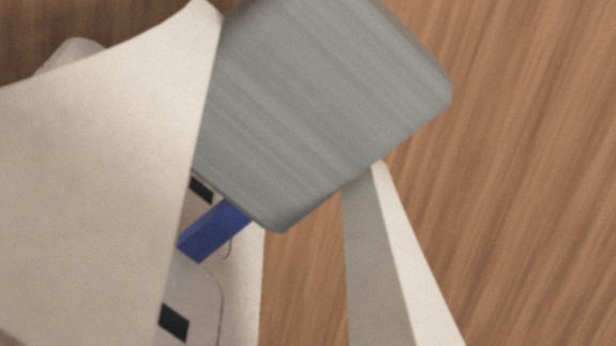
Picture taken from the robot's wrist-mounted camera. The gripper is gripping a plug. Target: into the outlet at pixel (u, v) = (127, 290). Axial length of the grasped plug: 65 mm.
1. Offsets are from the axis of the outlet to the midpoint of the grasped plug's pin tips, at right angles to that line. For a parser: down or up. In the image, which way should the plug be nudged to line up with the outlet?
down
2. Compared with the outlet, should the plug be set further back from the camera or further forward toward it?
Further forward
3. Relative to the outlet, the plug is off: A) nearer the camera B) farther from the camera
B
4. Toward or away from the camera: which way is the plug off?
Away from the camera
